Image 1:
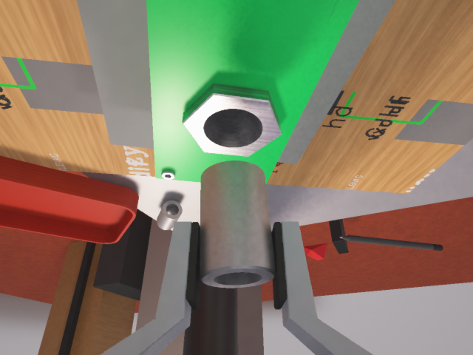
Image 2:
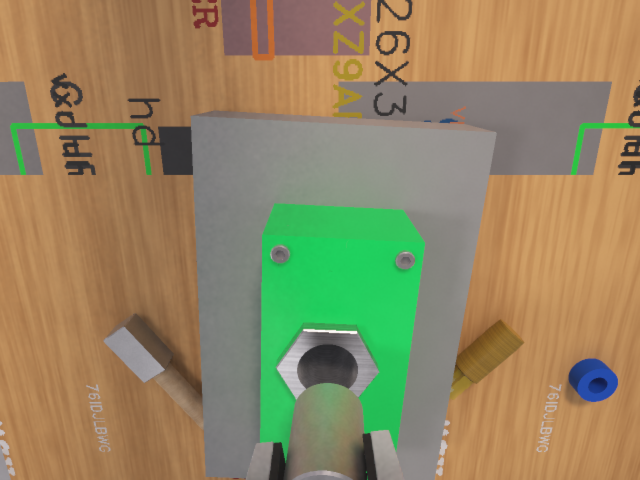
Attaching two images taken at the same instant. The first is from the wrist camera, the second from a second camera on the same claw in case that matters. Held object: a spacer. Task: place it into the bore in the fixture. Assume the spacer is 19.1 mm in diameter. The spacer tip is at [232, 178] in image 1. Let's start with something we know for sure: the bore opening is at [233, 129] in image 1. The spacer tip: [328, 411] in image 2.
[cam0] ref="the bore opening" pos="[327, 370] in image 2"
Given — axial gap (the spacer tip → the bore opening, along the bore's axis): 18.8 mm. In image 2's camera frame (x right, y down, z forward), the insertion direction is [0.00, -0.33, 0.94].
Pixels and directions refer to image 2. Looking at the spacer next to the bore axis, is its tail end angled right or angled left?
Left
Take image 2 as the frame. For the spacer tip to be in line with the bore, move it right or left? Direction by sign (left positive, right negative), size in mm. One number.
0
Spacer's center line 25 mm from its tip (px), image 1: [237, 262]
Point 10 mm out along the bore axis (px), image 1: [232, 154]
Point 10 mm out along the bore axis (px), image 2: [328, 391]
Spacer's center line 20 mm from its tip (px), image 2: [325, 471]
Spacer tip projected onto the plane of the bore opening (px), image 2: [327, 370]
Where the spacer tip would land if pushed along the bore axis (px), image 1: [233, 129]
